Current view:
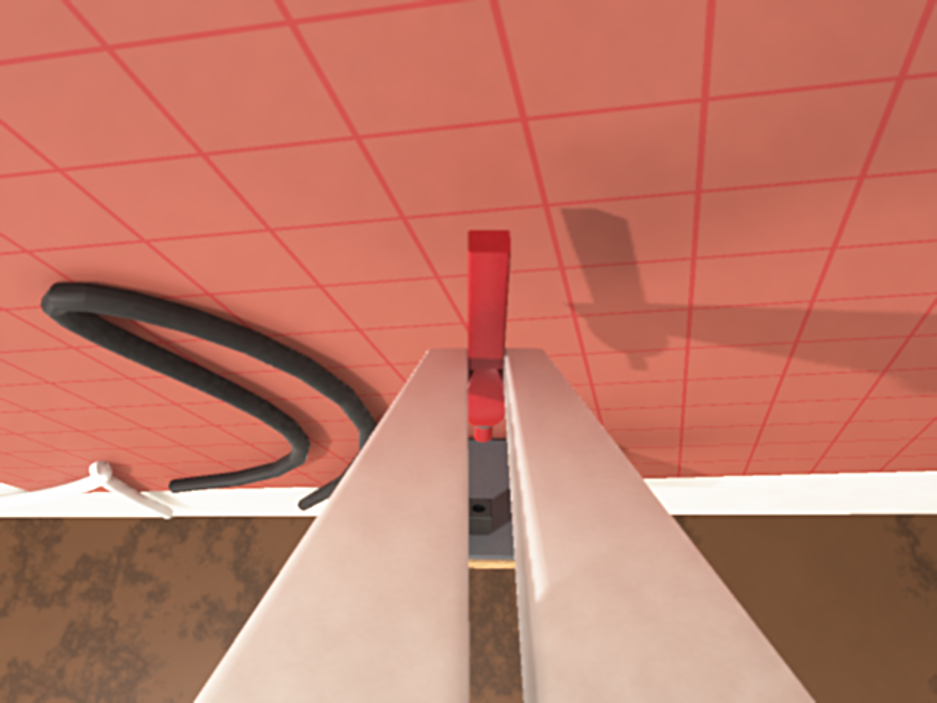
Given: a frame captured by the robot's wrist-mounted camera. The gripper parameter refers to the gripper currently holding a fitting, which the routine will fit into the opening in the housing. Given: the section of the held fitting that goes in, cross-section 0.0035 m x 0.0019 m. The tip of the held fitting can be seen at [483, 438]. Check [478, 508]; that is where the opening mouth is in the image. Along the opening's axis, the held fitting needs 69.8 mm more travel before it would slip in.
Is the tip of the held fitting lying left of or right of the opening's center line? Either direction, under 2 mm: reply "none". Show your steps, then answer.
Tip at [483, 438], opening at [478, 508]
Gap along the axis ≈ 69.8 mm
Pushed straight in, it lands at [478, 500]
Its miss has a component of 0.1 px left
Scale that way ≈ 3.62 px/mm
Offset = 0.1 / 3.62 = 0.0 mm
Answer: none
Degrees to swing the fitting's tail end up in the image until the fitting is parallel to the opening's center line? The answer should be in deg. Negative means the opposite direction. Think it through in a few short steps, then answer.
Tip at [483, 438]
50 mm back along its center line: [488, 283]
If it were straight, that would be at [489, 354]
The difference has a component of 74.3 px up in the image
At about 6.14 px/mm, that's 74.3 / 6.14 = 12.1 mm
Its tail end leans asin(12.1 / 50) = 14° that way, so its tip points down in the image
Answer: -14
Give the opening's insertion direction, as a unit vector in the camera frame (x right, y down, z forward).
[0.00, 0.34, 0.94]
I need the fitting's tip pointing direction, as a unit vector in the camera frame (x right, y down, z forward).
[0.00, 0.56, 0.83]
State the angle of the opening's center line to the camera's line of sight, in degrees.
10
